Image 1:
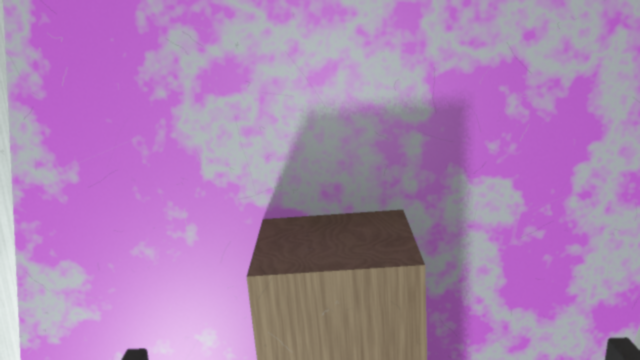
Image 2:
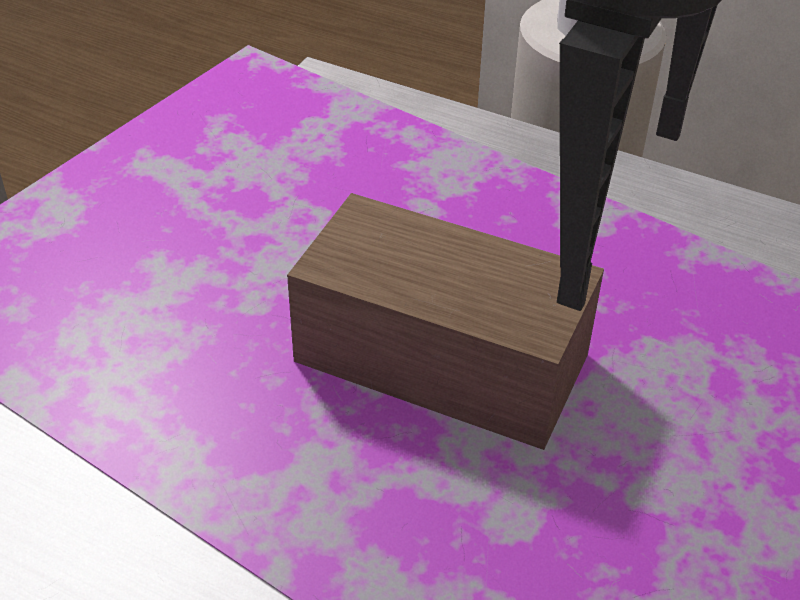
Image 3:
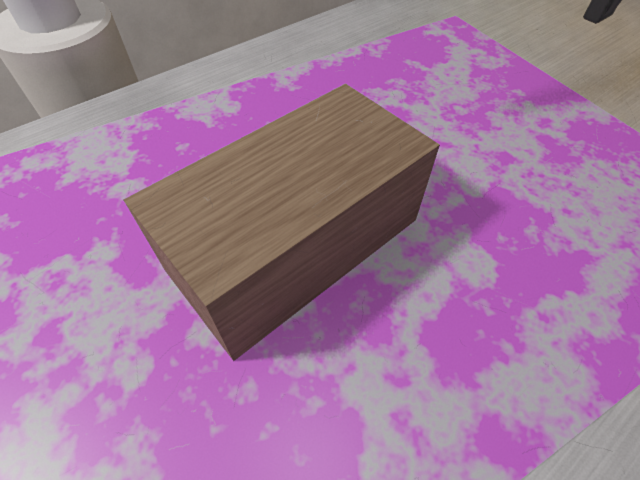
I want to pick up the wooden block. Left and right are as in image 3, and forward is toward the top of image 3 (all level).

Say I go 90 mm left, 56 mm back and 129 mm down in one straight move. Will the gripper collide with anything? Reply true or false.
true
